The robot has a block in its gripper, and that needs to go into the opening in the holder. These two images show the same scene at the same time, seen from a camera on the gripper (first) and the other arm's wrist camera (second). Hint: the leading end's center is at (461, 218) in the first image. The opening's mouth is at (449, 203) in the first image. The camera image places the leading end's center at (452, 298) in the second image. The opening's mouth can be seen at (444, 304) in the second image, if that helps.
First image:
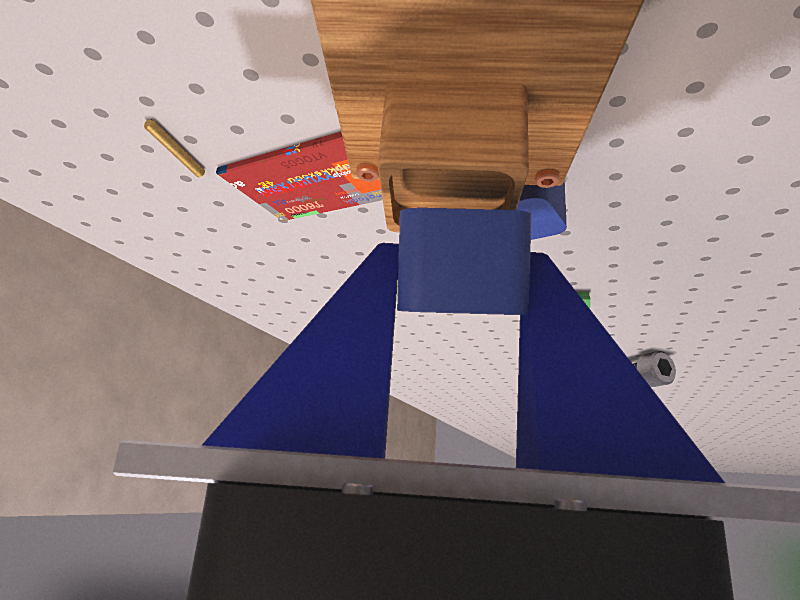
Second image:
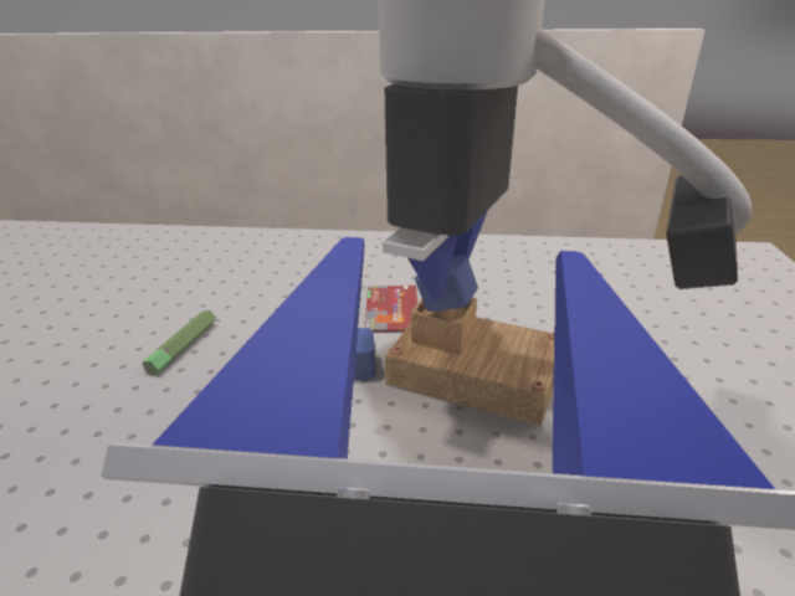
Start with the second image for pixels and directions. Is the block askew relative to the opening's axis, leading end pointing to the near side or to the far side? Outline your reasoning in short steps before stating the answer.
Leading end at (452, 298)
10 mm back along its center line: (447, 283)
If it were straight, that would be at (453, 283)
The difference has a component of 0.8 px to the far side
At about 0.83 px/mm, that's 0.8 / 0.83 = 1.0 mm
Its rear end leans asin(1.0 / 10) = 6° that way, so its leading end points to the near side
Final answer: near side
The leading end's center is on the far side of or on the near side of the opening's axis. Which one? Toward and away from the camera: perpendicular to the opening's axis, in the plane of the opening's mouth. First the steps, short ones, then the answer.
The second image: leading end at (452, 298), opening at (444, 304)
The first image: leading end at (461, 218), opening at (449, 203)
Let g be the gap along the axis, d the offset away from the second image's camera, and s the offset to the right in the second image
s ≈ 4.3 mm
In the second image it looks 3.7 mm out along the axis: 0.86 g + 0.51 d = 3.7
In the first image it looks 2.7 mm across the axis (right is positive): -0.96 d - 0.29 s = 2.7
Solving: g = 6.7 mm, d = -4.1 mm
Final answer: near side
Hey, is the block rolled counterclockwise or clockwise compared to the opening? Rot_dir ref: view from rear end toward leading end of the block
clockwise
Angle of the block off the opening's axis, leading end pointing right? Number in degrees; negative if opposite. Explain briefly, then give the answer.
Leading end at (452, 298)
10 mm back along its center line: (447, 283)
If it were straight, that would be at (453, 283)
The difference has a component of 6.1 px left
At about 1.75 px/mm, that's 6.1 / 1.75 = 3.5 mm
Its rear end leans asin(3.5 / 10) = 20° that way, so its leading end points right
Final answer: 20
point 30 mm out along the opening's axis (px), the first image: (444, 324)
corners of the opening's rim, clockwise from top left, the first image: (387, 167), (519, 171), (501, 233), (394, 229)
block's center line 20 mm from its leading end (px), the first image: (458, 308)
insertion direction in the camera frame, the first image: [0.07, -0.94, 0.34]
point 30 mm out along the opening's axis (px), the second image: (446, 259)
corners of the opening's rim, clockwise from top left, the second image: (431, 290), (474, 298), (459, 321), (414, 311)
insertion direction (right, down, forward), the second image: [0.01, 0.87, 0.50]
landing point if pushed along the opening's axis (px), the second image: (452, 308)
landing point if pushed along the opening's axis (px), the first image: (462, 191)
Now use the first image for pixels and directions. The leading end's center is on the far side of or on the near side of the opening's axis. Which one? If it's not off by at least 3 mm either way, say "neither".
near side
